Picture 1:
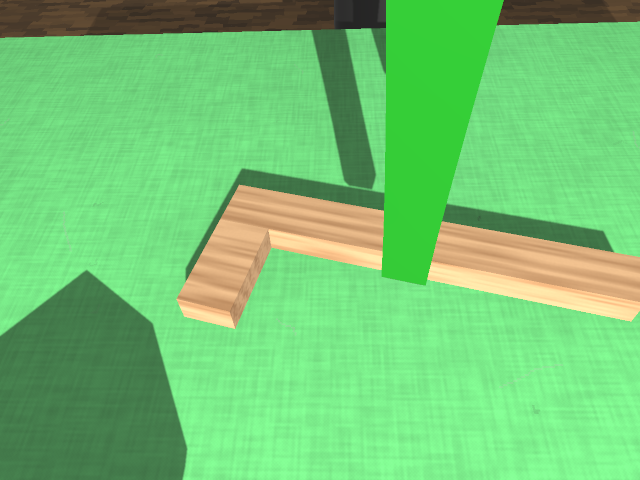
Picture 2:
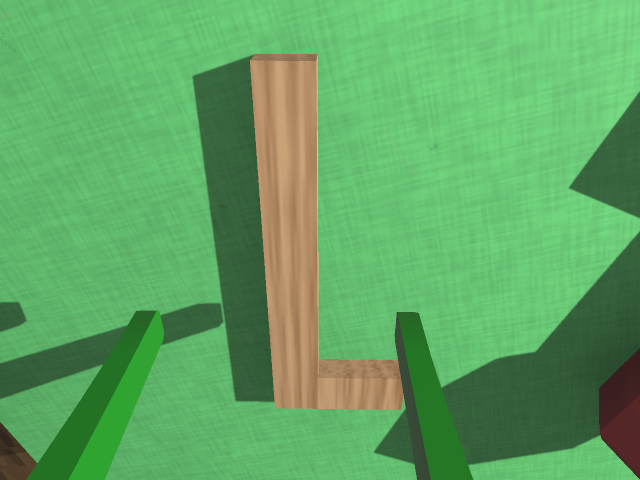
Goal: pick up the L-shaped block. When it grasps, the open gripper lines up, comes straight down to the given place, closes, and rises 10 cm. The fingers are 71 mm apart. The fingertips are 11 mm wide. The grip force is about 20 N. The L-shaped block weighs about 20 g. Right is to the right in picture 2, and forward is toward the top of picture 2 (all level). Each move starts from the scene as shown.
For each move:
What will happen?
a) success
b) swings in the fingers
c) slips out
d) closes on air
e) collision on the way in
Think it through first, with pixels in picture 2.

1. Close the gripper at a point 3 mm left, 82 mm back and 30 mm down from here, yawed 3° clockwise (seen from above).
Open fingertips: (205, 417) and (365, 424)
Their height above the table: 7 mm
Way in: clear.
Between the pads: nothing. They close 7 mm to the side of it.
Answer: d

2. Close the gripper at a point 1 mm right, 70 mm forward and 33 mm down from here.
Open fingertips: (159, 58) and (405, 57)
Their height above the table: 3 mm
Way in: clear.
The fingers overlap it by 7 mm from their tips.
Width at the pads: 17 mm
Once gripped, the pads press on it head-on.
Weight: about 20 g
Center of mass: (307, 291), 80 mm horizontally from the middle of where it's gripped
The pads can hold that.
Answer: a

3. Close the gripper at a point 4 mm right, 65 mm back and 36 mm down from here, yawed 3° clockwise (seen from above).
Open fingertips: (219, 380) and (382, 387)
Their height above the table: 1 mm
Way in: a finger hits the L-shaped block at (385, 397).
Answer: e

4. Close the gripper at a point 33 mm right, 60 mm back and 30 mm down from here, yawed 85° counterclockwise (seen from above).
Open fingertips: (360, 441) and (381, 321)
Their height above the table: 7 mm
Way in: clear.
The fingers overlap it by 4 mm from their tips.
Width at the pads: 18 mm
Once gripped, the pads press on it head-on.
Weight: about 20 g
Center of mass: (307, 291), 54 mm horizontally from the middle of where it's gripped
The pads can hold that.
Answer: a

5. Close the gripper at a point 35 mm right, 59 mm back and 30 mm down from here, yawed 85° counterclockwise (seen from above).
Open fingertips: (364, 440) and (386, 320)
Their height above the table: 6 mm
Way in: clear.
The fingers overlap it by 4 mm from their tips.
Width at the pads: 18 mm
Once gripped, the pads press on it head-on.
Weight: about 20 g
Center of mass: (307, 291), 55 mm horizontally from the middle of where it's gripped
The pads can hold that.
Answer: a

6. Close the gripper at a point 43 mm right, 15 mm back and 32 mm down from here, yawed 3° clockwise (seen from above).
Open fingertips: (308, 294) and (497, 302)
Their height above the table: 4 mm
Way in: a finger hits the L-shaped block at (307, 314).
Answer: e

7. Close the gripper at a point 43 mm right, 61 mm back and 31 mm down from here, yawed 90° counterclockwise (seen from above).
Open fingertips: (399, 321) and (387, 441)
Their height above the table: 5 mm
Way in: clear.
The fingers overlap it by 6 mm from their tips.
Width at the pads: 17 mm
Once gripped, the pads press on it head-on.
Weight: about 20 g
Center of mass: (307, 291), 59 mm horizontally from the middle of where it's gripped
The pads can hold that.
Answer: a

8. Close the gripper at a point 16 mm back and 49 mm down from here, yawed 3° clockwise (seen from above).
Open fingertips: (203, 270) and (377, 278)
Their height above the table: -12 mm
Way in: a finger hits the table at (379, 305).
Answer: e
